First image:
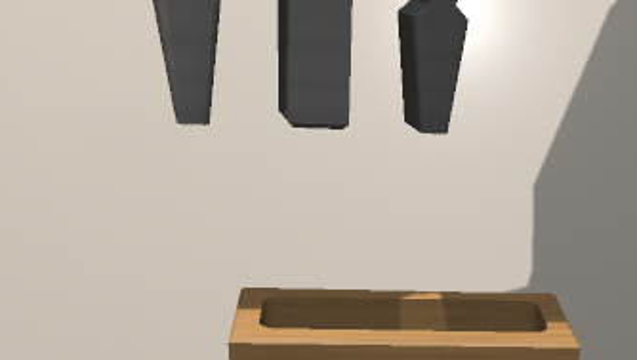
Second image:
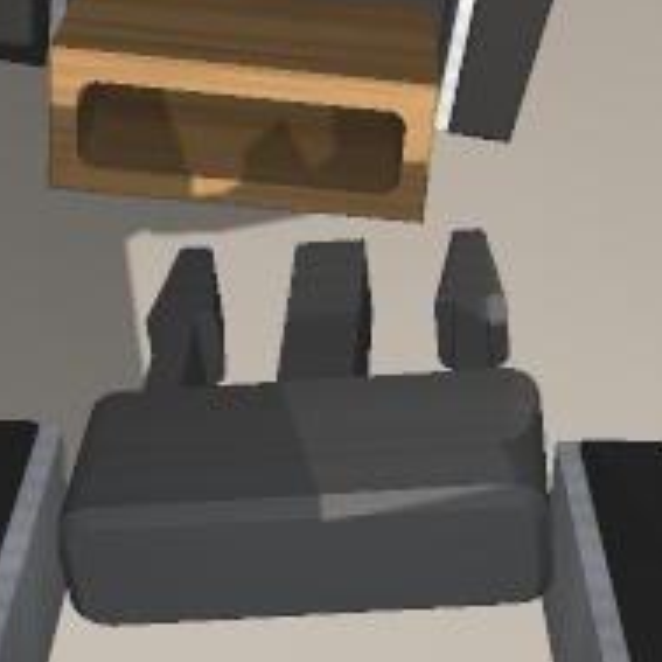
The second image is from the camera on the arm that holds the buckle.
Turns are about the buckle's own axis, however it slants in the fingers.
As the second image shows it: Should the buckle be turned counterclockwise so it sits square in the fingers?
No
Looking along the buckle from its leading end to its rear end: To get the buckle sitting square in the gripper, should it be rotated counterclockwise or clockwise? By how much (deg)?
8° counterclockwise
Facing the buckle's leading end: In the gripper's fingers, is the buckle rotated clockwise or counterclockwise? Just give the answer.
Clockwise
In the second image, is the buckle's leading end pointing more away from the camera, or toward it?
Away
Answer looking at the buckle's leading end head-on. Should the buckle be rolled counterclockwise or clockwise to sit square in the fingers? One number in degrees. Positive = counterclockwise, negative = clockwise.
8
